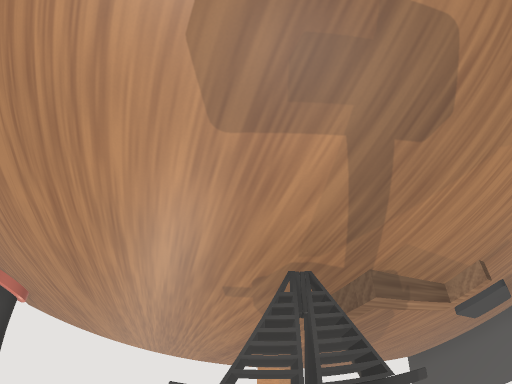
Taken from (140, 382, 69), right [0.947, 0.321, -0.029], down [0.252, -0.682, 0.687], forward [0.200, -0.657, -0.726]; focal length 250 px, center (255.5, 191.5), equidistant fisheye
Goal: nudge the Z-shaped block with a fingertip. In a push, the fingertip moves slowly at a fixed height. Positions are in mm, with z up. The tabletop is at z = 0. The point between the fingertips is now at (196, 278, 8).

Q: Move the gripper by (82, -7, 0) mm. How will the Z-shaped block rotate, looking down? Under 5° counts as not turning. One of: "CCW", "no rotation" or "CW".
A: no rotation
